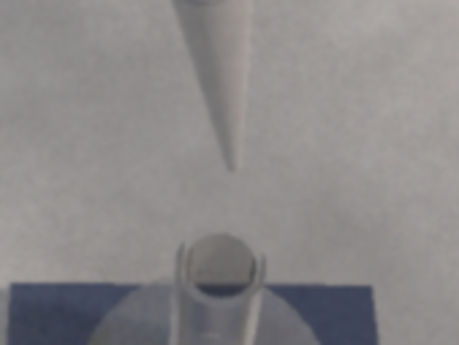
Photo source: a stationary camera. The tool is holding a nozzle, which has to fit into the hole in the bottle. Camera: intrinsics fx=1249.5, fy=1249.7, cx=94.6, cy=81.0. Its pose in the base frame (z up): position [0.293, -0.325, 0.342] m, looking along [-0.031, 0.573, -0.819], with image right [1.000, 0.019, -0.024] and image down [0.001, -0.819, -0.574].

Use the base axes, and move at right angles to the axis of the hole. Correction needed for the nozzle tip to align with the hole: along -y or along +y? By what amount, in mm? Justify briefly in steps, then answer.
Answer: Move right ≈ 0.0 mm, along [0.99, -0.15, 0.00]
Move farther from the camera ≈ -2.5 mm, along [0.15, 0.99, 0.00]
y: 0.0 × -0.15 + -2.5 × 0.99 = -2.5 mm
Final answer: 2.5 mm -y
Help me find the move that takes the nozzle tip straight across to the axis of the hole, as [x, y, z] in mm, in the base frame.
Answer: [-0.4, -2.4, 0.0]
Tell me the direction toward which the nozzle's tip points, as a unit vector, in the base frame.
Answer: [0.13, -0.01, -0.99]
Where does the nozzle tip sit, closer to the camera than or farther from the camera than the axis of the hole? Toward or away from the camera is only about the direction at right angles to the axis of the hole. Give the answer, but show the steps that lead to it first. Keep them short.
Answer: Tip at [233, 166], hole at [220, 265]
Gap along the axis ≈ 29.2 mm
Pushed straight in, it lands at [222, 252]
Its miss has a component of 12.7 px farther from the camera
Scale that way ≈ 5.12 px/mm
Offset = 12.7 / 5.12 = 2.5 mm
Final answer: Farther
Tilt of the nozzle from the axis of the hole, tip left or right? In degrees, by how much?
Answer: 8° right
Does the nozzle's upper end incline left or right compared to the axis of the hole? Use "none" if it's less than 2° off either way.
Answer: Left
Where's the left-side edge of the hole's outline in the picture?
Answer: [185, 260]
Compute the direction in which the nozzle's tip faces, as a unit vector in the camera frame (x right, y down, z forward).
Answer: [0.16, 0.58, 0.80]
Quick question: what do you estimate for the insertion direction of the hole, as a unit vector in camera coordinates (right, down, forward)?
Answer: [0.02, 0.57, 0.82]
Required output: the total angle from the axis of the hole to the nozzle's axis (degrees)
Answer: 8
